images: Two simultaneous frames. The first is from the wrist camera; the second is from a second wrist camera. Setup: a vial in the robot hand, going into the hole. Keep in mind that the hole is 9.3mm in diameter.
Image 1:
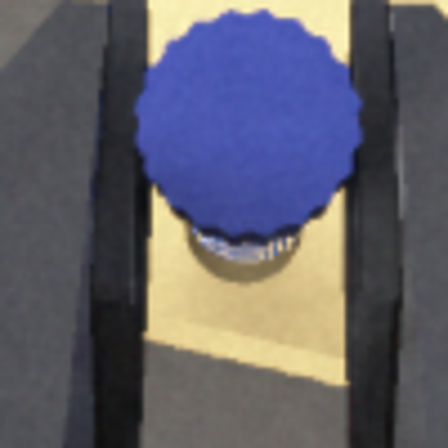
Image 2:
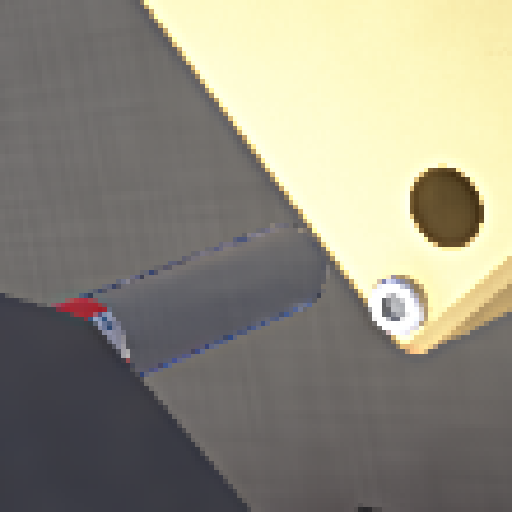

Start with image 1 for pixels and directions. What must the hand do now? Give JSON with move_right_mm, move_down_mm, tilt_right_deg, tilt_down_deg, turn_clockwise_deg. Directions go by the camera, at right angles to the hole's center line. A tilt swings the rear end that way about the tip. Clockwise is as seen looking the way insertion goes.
{"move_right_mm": -0.3, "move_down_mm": 0.1, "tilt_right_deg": 0, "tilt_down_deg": 0, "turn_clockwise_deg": 0}
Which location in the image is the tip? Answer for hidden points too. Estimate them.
[247, 199]
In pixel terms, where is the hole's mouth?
[243, 223]
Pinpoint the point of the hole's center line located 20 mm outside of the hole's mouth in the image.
[243, 208]
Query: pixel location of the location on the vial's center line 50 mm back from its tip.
[248, 140]
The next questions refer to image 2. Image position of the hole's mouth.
[445, 208]
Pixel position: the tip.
[294, 264]
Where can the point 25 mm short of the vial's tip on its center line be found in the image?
[128, 330]
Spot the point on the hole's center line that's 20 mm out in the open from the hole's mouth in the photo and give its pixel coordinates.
[340, 249]
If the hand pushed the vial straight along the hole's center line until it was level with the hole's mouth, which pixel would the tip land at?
[446, 205]
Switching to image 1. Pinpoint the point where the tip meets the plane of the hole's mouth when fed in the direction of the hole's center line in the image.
[247, 221]
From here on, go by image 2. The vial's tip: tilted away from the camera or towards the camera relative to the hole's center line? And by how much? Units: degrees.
0 degrees
